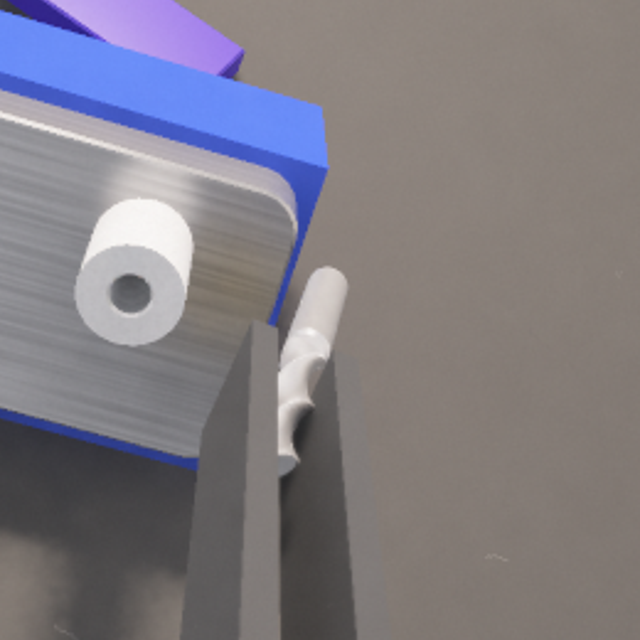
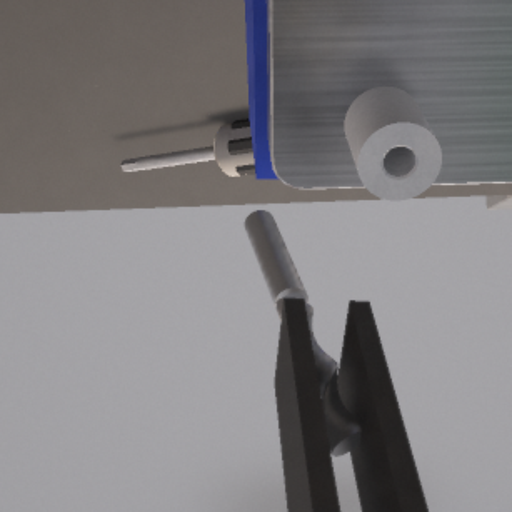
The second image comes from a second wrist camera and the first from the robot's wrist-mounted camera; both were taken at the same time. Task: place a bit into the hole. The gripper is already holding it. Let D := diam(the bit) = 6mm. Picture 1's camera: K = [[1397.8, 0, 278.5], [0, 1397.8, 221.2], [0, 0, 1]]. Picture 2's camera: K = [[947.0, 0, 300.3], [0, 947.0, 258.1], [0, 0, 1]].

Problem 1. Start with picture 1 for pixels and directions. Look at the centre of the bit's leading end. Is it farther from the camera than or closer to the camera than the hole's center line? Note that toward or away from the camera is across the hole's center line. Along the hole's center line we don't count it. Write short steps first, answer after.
Picture 1: leading end at [328, 285], hole at [130, 295]
Picture 2: leading end at [258, 221], hole at [399, 162]
Let g be the gap along the axis, d the offset away from picture 1's camera, and s the offset to the right in picture 1
s ≈ 29.2 mm
In picture 1 it looks -8.3 mm out along the axis: 0.41 g + 0.9 d - 0.15 s = -8.3
In picture 2 it looks -0.6 mm out along the axis: 0.44 g - 0.87 d - 0.19 s = -0.6
Solving: g = 1.4 mm, d = -5.0 mm
=> Closer

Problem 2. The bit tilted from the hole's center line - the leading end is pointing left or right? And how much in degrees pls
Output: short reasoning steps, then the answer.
Leading end at [328, 285]
50 mm back along its center line: [285, 417]
If it were straight, that would be at [342, 456]
The difference has a component of 60.8 px left
At about 8.74 px/mm, that's 60.8 / 8.74 = 7.0 mm
Its back end leans asin(7.0 / 50) = 8° that way, so its leading end points right
=> Right, 8°

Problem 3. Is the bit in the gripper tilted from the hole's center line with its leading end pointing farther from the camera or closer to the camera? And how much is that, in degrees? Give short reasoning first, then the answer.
Leading end at [328, 285]
50 mm back along its center line: [285, 417]
If it were straight, that would be at [342, 456]
The difference has a component of 31.0 px closer to the camera
At about 7.75 px/mm, that's 31.0 / 7.75 = 4.0 mm
Its back end leans asin(4.0 / 50) = 5° that way, so its leading end points farther from the camera
=> Farther, 5°
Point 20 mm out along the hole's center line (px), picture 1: [115, 353]
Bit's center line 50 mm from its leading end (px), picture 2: [325, 384]
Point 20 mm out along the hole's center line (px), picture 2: [420, 209]
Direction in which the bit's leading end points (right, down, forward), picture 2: [-0.24, -0.53, 0.82]
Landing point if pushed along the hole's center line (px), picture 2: [258, 217]
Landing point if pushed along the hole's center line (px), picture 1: [327, 281]
